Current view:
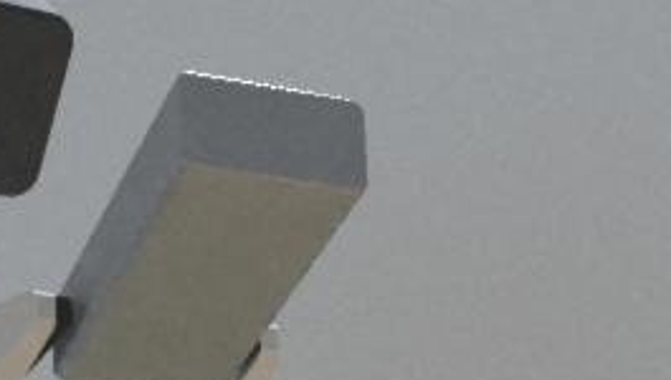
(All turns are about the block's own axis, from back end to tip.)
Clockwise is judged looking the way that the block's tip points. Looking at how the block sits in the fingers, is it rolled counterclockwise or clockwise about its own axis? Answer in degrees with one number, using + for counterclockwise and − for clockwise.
2.5
